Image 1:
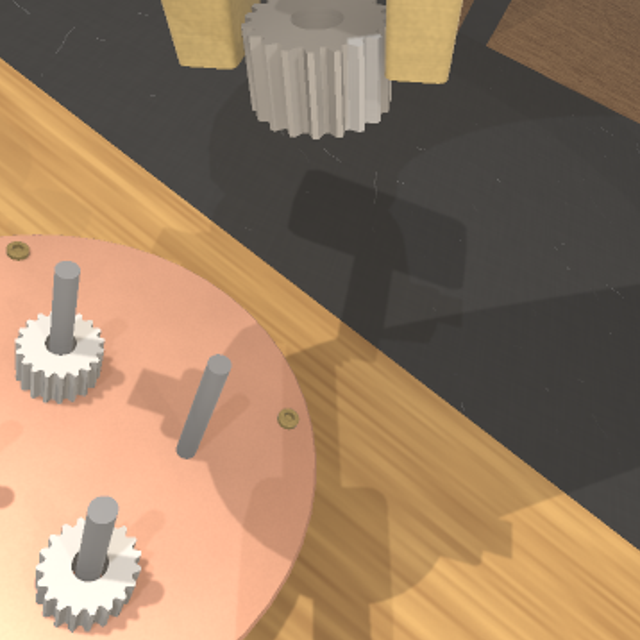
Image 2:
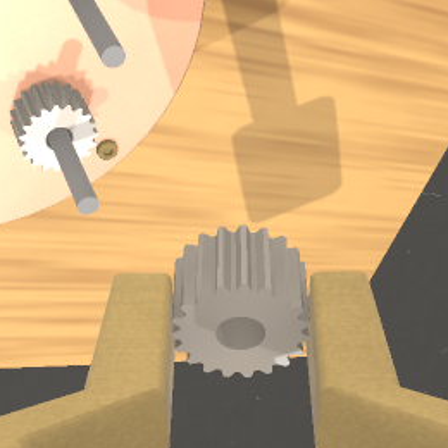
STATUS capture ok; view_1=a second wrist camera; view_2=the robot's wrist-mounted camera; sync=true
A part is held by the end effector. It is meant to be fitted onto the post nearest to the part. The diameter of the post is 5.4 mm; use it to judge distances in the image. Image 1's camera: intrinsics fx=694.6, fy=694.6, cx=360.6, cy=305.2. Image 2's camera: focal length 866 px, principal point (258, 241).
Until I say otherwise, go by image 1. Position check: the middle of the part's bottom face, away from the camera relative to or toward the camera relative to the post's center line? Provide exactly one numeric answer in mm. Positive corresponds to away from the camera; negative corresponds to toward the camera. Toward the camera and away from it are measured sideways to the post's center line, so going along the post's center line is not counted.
1.0
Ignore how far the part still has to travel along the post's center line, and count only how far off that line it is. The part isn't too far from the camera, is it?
Yes, it is.
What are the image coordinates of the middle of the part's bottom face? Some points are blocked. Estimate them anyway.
(321, 101)
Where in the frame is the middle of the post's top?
(219, 364)
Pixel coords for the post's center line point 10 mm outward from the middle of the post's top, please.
(229, 339)
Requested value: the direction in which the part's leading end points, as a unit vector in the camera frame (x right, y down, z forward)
[0.01, 0.70, 0.71]
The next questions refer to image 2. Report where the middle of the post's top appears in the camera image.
(113, 57)
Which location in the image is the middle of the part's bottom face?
(239, 273)
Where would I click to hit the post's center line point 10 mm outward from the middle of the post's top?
(127, 80)
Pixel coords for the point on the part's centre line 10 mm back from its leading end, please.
(240, 319)
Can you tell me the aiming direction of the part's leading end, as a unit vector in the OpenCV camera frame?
[-0.03, -0.68, 0.73]
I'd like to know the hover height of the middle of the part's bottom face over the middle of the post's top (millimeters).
72.1 mm
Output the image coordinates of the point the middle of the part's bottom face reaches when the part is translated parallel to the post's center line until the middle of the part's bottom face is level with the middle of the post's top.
(112, 53)
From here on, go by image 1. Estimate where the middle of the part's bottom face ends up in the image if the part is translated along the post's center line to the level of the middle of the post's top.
(220, 360)
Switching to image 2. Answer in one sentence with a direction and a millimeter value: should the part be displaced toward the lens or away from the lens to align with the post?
It should be displaced 1.0 mm away from the lens.
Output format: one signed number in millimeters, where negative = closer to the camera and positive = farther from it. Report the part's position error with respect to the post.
-1.0
